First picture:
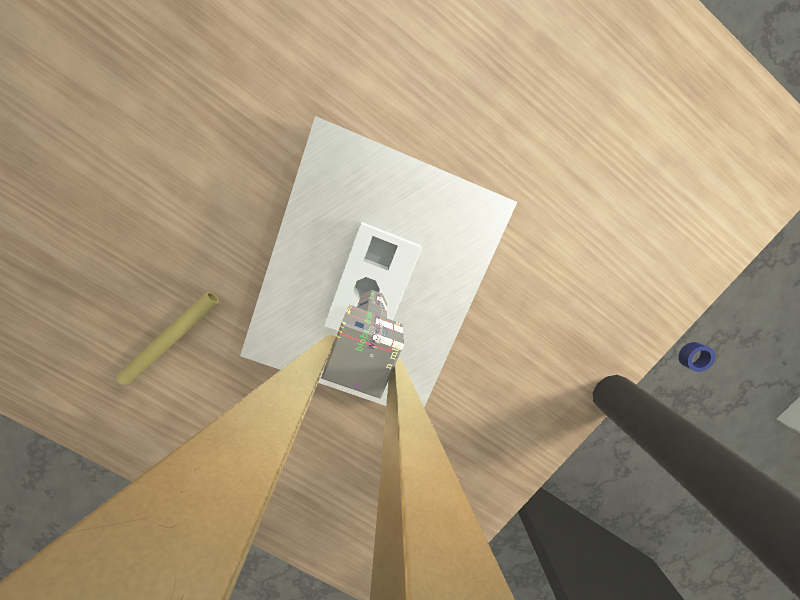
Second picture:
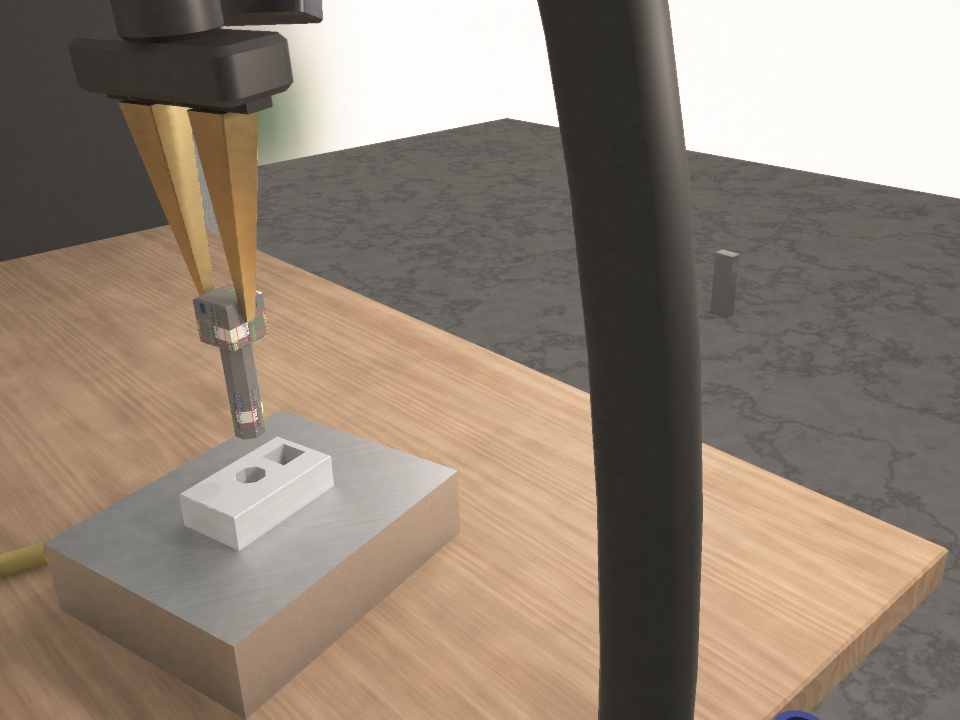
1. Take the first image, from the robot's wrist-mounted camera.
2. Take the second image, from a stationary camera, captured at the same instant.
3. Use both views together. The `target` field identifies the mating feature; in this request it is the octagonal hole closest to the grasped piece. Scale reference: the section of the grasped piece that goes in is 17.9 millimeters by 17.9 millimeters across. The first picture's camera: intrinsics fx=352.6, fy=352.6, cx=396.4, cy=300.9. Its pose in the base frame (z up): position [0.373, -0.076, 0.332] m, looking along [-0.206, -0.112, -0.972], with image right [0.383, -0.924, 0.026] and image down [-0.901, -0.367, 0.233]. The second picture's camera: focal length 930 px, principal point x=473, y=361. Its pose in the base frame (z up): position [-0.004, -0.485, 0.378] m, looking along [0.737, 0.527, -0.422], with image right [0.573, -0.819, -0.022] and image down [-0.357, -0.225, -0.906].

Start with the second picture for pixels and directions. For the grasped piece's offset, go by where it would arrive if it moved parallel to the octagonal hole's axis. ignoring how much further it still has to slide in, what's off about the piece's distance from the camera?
it's too close
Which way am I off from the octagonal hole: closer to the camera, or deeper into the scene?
Closer to the camera.
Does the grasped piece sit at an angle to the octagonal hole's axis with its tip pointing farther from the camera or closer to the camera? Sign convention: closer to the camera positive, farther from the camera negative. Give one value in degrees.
-1
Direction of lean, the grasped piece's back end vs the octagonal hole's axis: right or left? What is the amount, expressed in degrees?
left, 1°
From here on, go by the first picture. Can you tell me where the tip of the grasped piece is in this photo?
x=372, y=304
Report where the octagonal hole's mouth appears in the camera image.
x=366, y=290
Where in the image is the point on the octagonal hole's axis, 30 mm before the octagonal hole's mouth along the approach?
x=363, y=299
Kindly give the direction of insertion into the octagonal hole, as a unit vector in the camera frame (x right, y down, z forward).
[-0.03, -0.23, 0.97]
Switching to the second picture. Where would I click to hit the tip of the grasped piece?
x=250, y=431
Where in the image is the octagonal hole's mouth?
x=250, y=474
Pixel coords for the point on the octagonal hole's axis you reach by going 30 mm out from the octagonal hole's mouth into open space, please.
x=244, y=432
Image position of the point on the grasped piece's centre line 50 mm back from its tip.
x=238, y=357
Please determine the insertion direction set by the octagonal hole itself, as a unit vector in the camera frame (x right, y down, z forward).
[0.02, 0.91, 0.42]
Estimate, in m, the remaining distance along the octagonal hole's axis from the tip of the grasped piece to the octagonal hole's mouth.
0.033 m
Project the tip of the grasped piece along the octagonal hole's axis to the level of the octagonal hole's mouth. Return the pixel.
x=257, y=478
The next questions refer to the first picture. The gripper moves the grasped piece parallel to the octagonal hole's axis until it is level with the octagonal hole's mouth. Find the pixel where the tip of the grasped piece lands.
x=374, y=293
